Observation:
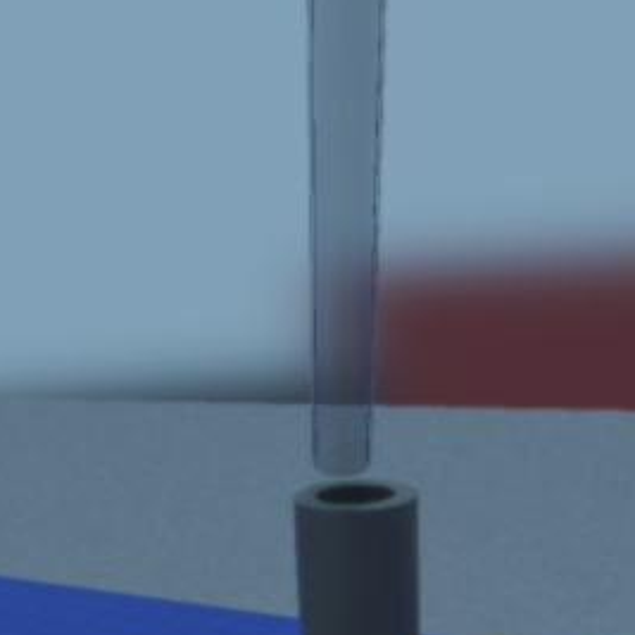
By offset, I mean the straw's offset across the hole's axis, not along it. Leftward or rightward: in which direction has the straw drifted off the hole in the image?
Leftward

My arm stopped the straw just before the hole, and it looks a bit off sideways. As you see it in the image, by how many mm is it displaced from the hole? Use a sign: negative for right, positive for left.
+2.0 mm

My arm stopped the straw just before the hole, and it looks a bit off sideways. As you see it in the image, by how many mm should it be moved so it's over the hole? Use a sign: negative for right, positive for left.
-2.0 mm

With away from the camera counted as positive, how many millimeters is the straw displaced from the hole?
6.5 mm

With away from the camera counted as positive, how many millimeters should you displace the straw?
-6.5 mm

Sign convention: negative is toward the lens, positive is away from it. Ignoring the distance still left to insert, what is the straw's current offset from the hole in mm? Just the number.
6.5

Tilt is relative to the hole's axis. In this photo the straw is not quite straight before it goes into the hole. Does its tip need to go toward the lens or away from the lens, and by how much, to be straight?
Toward the lens, 20°

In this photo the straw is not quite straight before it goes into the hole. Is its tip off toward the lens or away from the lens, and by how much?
Away from the lens, 20°

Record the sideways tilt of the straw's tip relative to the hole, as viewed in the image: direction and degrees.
Left, 2°

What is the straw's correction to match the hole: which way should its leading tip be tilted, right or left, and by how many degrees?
Right, 2 degrees
